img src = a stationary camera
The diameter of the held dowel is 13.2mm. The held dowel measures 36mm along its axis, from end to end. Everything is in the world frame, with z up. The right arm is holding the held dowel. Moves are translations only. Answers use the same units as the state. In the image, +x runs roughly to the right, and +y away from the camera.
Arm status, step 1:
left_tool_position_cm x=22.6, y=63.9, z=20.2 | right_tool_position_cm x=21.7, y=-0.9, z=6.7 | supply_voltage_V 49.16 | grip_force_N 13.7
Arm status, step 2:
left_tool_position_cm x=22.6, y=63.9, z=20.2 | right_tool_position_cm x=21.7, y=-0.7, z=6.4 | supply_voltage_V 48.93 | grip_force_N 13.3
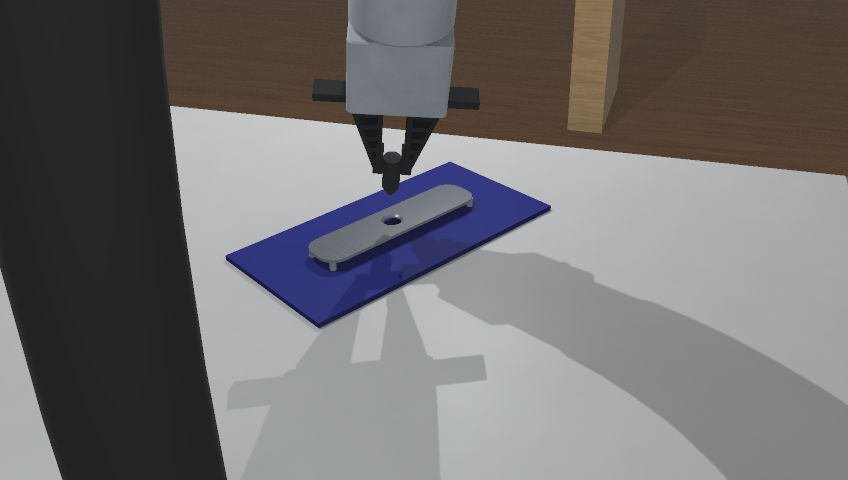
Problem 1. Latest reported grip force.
13.3 N
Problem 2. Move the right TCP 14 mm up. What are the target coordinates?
x=21.7, y=-0.7, z=7.8
